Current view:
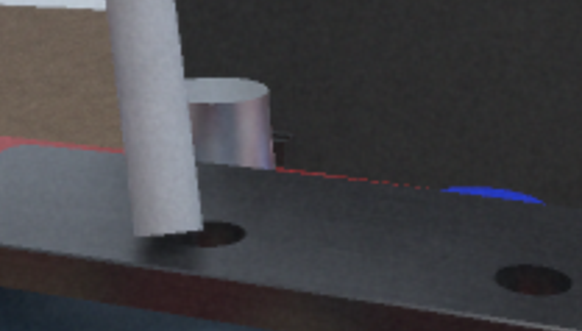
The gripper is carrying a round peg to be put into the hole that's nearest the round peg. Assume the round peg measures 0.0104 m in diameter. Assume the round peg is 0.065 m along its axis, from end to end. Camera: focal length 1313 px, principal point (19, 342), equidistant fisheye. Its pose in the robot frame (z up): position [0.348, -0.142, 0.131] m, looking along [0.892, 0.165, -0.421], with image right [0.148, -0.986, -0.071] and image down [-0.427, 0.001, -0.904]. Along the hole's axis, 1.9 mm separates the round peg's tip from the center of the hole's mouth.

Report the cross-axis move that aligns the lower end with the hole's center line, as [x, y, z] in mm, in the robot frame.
[4.5, -6.0, 0.0]
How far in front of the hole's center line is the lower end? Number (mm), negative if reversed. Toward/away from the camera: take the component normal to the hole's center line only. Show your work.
Lower end at (168, 232), hole at (209, 233)
Gap along the axis ≈ 1.9 mm
Pushed straight in, it lands at (169, 244)
Its miss has a component of 9.8 px toward the viewer
Scale that way ≈ 2.32 px/mm
Offset = 9.8 / 2.32 = 4.2 mm
Final answer: +4.2
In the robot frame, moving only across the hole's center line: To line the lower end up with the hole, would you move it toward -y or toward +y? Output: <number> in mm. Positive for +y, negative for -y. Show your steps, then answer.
Move to the right ≈ 6.2 mm, along [0.04, -1.00, 0.00]
Move away from the viewer ≈ 4.3 mm, along [1.00, 0.04, 0.00]
y: 6.2 × -1.0 + 4.3 × 0.04 = -6.0 mm
Final answer: -6.0
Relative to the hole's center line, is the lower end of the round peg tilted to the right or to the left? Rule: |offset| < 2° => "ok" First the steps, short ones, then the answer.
Lower end at (168, 232)
30 mm back along its center line: (144, 36)
If it were straight, that would be at (161, 38)
The difference has a component of 18.5 px to the left
At about 6.78 px/mm, that's 18.5 / 6.78 = 2.7 mm
Its rear end leans asin(2.7 / 30) = 5° that way, so its lower end points to the right
Final answer: Right
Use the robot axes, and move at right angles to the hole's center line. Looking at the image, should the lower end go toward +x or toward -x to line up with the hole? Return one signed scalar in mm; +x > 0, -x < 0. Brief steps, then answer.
Move to the right ≈ 6.2 mm, along [0.04, -1.00, 0.00]
Move away from the viewer ≈ 4.3 mm, along [1.00, 0.04, 0.00]
x: 6.2 × 0.04 + 4.3 × 1.0 = 4.5 mm
Final answer: +4.5
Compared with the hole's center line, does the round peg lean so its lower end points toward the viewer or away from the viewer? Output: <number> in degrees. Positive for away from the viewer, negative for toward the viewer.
-19
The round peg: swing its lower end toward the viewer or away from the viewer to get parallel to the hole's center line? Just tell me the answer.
Away
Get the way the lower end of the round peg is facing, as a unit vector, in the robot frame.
[-0.32, -0.10, -0.94]
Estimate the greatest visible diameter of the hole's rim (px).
74
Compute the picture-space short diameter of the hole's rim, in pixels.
26
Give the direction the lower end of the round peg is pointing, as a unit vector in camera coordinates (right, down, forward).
[0.12, 0.99, 0.09]
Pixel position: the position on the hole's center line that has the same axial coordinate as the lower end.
(209, 222)
